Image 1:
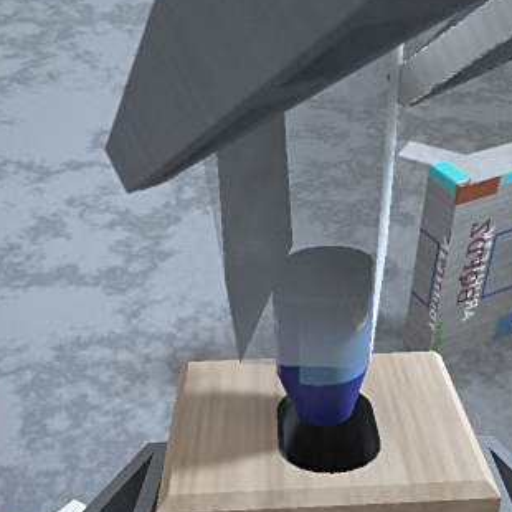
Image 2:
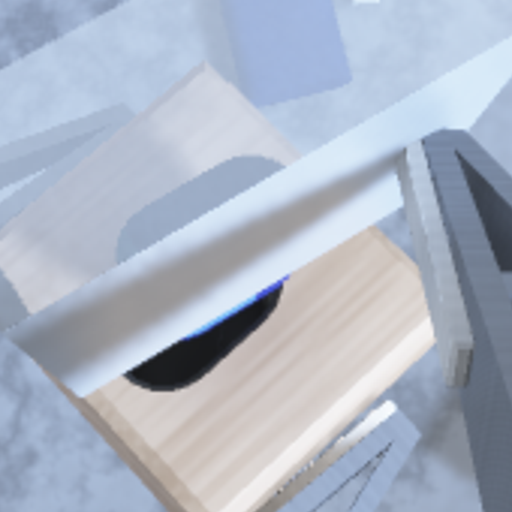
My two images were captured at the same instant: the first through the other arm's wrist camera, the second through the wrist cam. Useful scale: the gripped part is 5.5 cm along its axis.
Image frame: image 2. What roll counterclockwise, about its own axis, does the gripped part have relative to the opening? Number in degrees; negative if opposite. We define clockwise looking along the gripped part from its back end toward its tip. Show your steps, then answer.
Across its tip, its midline runs from (156, 316) to (256, 257)
Matched to the opening, that would run from (163, 324) to (249, 249)
So it's rolled about 11° clockwise
Answer: -11

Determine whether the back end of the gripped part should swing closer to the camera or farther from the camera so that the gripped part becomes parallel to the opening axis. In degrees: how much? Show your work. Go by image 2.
Tip at (206, 286)
50 mm back along its center line: (229, 95)
If it were straight, that would be at (227, 102)
The difference has a component of 7.6 px farther from the camera
At about 11.57 px/mm, that's 7.6 / 11.57 = 0.7 mm
Its back end leans asin(0.7 / 50) = 1° that way, so its tip points closer to the camera
Answer: 1 degree closer

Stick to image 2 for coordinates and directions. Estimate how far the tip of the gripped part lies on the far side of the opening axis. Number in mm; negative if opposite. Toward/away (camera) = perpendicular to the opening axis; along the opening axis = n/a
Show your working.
Image 2: tip at (206, 286), opening at (192, 305)
Image 1: tip at (326, 400), opening at (327, 425)
Let g be the gap along the axis, d the offset away from image 2's camera, and s the offset to the right in image 2
s ≈ 1.4 mm
In image 2 it looks 2.1 mm out along the axis: 0.28 g + 0.96 d - 0.01 s = 2.1
In image 1 it looks 3.4 mm out along the axis: 0.85 g + 0.37 d + 0.38 s = 3.4
Solving: g = 2.8 mm, d = 1.4 mm
Answer: +1.4

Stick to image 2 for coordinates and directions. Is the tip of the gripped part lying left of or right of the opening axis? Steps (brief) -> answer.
Tip at (206, 286), opening at (192, 305)
Gap along the axis ≈ 2.8 mm
Pushed straight in, it lands at (206, 293)
Its miss has a component of 12.2 px right
Scale that way ≈ 8.89 px/mm
Offset = 12.2 / 8.89 = 1.4 mm
Answer: right

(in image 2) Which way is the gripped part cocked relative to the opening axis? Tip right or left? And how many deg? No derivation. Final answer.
0 degrees

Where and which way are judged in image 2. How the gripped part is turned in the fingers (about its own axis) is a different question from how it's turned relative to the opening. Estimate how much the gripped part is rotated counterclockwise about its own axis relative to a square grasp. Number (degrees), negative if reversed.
+32
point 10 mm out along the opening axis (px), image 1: (326, 360)
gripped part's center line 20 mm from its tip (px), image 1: (324, 260)
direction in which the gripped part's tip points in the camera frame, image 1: [0.03, 0.84, 0.54]
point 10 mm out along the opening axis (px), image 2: (195, 278)
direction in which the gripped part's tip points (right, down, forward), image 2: [0.02, 0.39, 0.92]
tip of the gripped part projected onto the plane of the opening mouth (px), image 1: (326, 418)
